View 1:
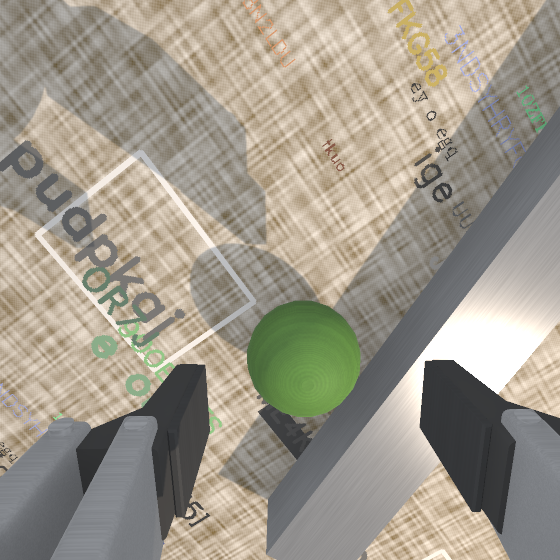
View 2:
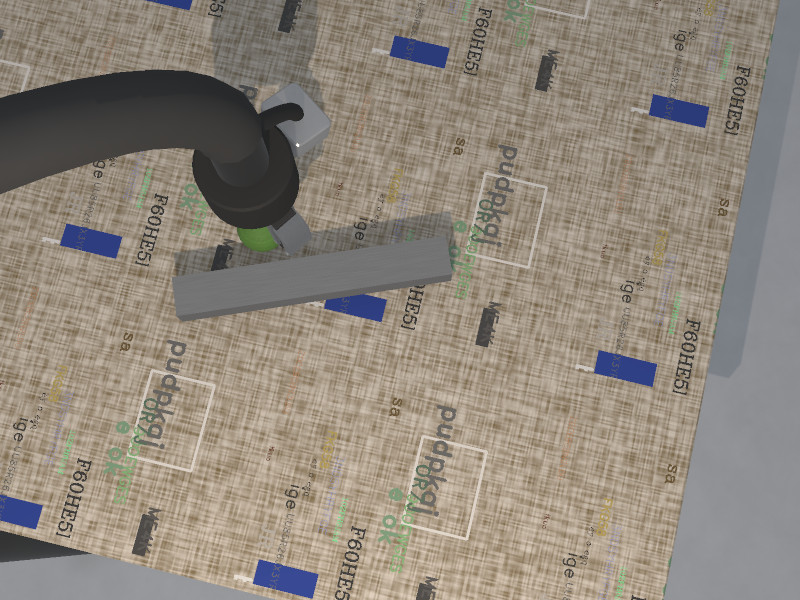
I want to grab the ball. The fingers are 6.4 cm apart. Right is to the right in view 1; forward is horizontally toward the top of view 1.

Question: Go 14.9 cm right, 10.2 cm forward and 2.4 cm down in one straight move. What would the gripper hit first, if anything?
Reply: Nothing
